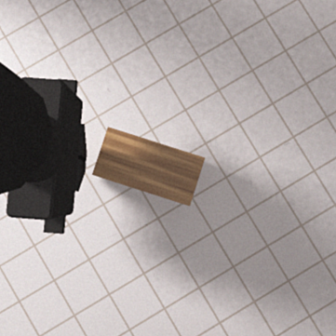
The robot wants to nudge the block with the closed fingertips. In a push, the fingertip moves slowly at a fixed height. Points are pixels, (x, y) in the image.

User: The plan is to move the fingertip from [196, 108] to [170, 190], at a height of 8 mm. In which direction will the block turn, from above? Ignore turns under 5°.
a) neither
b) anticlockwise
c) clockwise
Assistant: c

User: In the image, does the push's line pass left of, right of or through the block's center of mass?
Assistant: Right of it

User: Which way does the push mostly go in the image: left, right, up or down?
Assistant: down
